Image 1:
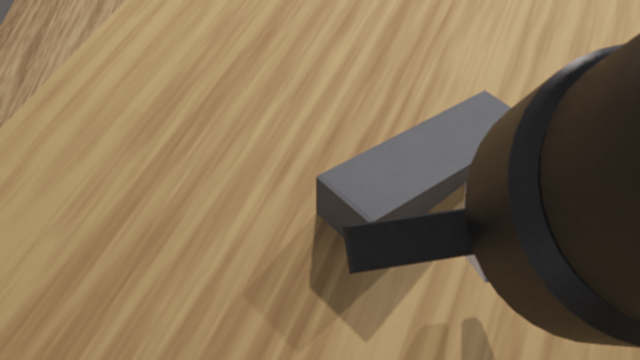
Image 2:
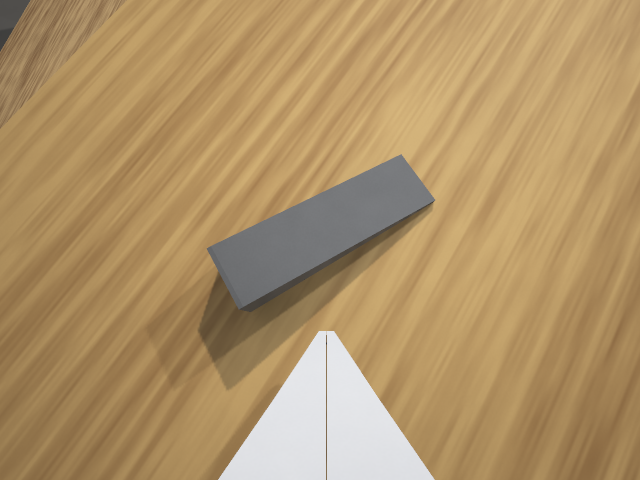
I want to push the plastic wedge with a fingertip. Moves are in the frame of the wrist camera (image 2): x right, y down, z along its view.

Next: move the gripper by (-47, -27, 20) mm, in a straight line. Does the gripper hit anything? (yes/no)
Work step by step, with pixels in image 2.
Path of the gripper's tip: (326, 337) to (223, 266)
Height above the table: 13 mm to 1 mm
After 27 mm, a finger hits the plastic wedge at (267, 296).
Answer: yes

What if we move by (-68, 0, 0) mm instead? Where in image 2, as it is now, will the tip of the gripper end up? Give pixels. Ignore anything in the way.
(155, 337)

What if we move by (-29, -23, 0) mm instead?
(254, 280)

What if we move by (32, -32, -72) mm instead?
(508, 280)

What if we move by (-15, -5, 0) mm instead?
(289, 324)
